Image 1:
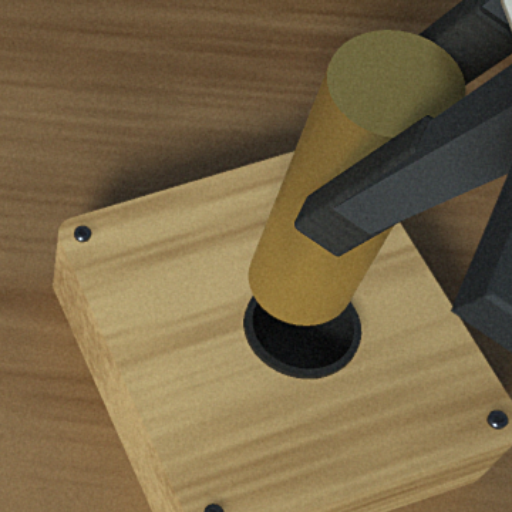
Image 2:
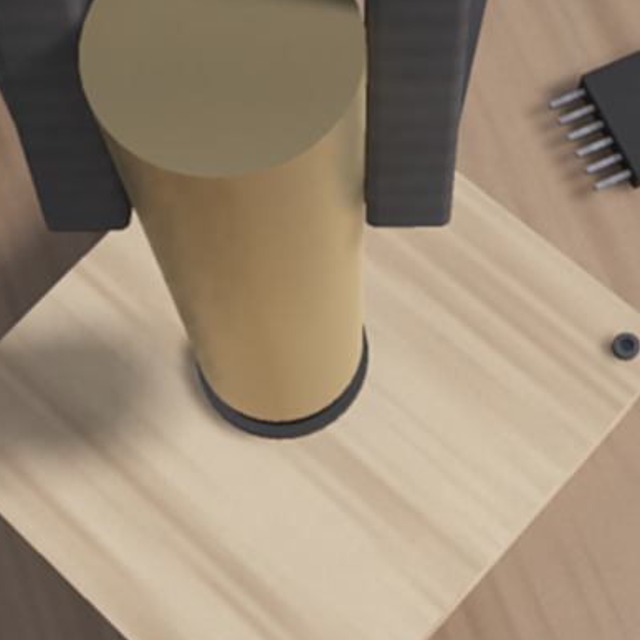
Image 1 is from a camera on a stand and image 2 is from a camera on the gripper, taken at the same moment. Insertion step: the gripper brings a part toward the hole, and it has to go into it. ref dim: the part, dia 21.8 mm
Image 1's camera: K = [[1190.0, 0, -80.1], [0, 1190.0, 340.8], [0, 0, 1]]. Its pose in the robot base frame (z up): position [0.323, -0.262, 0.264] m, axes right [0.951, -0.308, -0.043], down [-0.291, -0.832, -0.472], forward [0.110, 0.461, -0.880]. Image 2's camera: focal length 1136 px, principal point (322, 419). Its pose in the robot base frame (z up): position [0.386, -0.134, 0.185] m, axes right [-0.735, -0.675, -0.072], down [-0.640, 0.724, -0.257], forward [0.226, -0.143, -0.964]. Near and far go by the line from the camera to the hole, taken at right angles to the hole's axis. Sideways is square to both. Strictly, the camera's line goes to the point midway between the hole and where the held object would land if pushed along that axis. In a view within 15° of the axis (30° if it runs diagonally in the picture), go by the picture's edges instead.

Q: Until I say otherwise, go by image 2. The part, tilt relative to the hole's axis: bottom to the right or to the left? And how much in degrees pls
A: Left, 3°
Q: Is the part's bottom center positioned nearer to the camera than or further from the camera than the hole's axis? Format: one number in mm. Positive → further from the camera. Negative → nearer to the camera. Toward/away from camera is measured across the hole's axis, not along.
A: -5
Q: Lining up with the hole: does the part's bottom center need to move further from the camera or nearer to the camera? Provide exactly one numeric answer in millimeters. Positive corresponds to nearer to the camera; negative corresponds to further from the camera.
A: -5
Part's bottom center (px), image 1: (300, 279)
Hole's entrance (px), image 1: (303, 324)
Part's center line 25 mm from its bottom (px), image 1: (330, 217)
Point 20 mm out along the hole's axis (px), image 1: (325, 278)
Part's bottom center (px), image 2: (279, 341)
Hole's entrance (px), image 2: (281, 352)
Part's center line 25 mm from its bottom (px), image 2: (264, 265)
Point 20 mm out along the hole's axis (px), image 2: (265, 305)
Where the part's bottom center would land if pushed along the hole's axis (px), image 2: (293, 381)
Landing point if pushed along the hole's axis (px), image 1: (280, 322)
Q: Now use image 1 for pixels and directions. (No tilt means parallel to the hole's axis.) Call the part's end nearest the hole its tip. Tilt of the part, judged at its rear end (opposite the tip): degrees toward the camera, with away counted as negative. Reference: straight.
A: 2°
